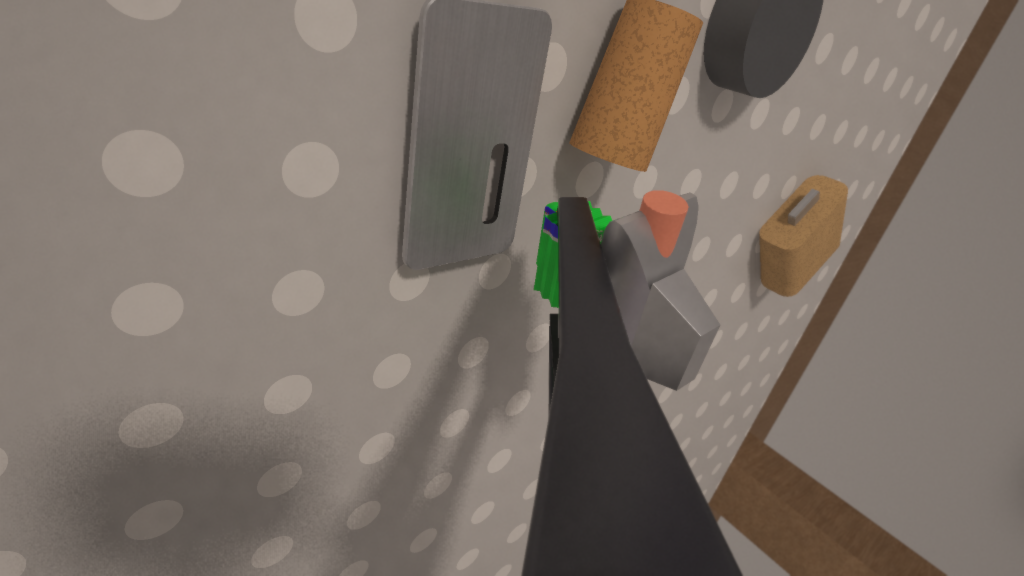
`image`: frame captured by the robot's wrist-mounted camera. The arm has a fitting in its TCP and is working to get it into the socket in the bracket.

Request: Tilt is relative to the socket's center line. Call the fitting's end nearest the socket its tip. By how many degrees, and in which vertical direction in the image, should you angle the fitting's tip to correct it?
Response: 6° down

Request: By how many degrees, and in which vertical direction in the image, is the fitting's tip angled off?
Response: 6° up

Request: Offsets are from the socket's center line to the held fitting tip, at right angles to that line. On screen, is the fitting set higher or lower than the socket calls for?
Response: lower

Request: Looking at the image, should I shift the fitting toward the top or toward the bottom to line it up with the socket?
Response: Shift it toward the top of the image.

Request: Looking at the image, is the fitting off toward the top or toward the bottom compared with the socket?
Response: It's off toward the bottom of the image.

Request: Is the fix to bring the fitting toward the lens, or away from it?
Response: Toward the lens, 13.2 mm.

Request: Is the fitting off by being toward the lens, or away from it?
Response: Away from the lens, 13.2 mm.

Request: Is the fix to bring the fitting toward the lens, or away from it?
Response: Toward the lens, 13.2 mm.

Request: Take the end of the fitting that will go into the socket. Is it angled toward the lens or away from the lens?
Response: Toward the lens

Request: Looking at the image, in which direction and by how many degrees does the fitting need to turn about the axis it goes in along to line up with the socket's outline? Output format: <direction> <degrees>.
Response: clockwise 10

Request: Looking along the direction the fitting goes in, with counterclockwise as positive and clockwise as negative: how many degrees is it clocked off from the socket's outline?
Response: 10°

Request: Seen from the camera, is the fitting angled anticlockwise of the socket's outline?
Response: Yes

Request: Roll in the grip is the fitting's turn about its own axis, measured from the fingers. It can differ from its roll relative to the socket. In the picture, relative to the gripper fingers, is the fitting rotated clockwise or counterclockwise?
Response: It's rotated clockwise.
